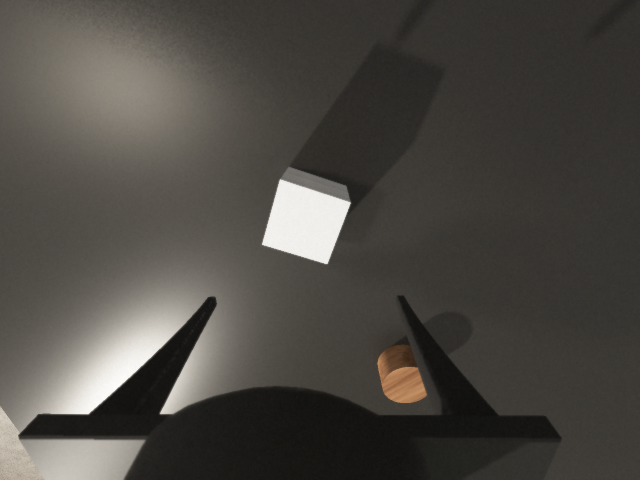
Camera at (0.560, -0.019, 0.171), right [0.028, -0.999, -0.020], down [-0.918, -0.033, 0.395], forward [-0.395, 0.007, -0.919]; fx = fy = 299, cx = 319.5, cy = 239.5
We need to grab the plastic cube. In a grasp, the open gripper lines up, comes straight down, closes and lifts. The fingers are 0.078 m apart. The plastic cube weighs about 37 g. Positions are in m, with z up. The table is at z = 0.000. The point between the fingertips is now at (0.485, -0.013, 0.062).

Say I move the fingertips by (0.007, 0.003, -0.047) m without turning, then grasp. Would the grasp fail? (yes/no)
yes

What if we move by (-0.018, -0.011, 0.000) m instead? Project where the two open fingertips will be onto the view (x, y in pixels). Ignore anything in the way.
(244, 333) and (415, 332)

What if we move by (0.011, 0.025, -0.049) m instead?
(199, 232) and (335, 230)

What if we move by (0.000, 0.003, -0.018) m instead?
(222, 278) and (381, 277)

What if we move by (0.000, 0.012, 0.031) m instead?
(150, 351) and (379, 350)

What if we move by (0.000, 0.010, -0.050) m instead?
(228, 250) and (360, 249)

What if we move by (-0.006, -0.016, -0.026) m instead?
(265, 283) and (415, 282)

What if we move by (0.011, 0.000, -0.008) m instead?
(219, 270) and (395, 268)
